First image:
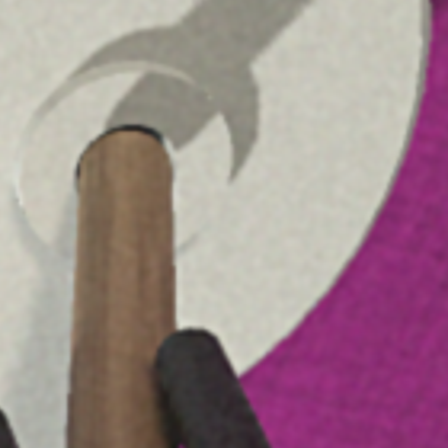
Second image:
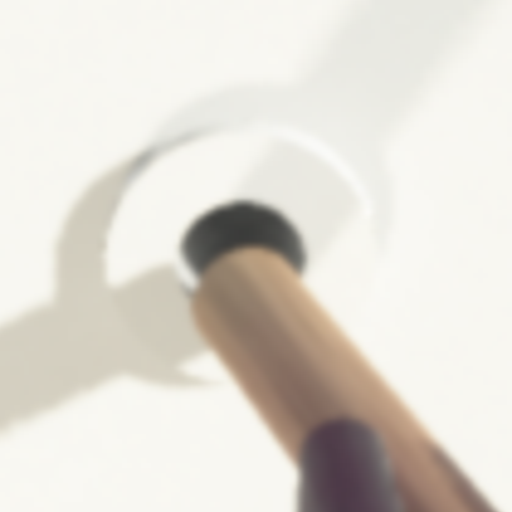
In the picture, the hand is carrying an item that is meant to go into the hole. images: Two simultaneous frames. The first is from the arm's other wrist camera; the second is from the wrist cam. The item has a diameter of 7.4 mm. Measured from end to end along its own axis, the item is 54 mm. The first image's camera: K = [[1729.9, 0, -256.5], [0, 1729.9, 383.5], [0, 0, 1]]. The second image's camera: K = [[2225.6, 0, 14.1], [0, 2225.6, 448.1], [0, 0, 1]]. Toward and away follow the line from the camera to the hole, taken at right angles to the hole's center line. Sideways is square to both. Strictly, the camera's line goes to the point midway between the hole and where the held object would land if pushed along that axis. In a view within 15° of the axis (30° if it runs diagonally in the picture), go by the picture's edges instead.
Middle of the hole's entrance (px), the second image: (240, 261)
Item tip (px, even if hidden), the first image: (125, 164)
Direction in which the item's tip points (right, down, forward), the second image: [-0.21, -0.45, 0.87]
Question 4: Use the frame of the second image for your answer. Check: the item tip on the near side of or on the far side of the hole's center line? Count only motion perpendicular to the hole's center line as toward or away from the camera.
Far side
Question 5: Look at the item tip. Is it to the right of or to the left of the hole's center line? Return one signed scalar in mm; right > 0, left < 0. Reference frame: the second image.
-0.2
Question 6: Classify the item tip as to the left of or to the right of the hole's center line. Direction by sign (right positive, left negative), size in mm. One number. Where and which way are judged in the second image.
-0.2
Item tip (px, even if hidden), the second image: (240, 295)
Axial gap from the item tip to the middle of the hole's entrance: 1.7 mm
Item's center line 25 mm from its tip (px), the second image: (375, 468)
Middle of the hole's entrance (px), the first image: (125, 172)
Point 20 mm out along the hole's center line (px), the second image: (254, 396)
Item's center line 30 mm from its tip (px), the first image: (123, 389)
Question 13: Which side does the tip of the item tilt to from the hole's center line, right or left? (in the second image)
Left
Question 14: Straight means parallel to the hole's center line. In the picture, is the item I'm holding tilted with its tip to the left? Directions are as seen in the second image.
Yes
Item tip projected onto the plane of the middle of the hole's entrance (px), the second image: (239, 284)
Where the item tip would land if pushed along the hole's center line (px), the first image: (120, 155)
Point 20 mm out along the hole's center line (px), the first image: (194, 288)
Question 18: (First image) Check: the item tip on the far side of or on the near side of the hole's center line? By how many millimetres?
Near side, 1.7 mm
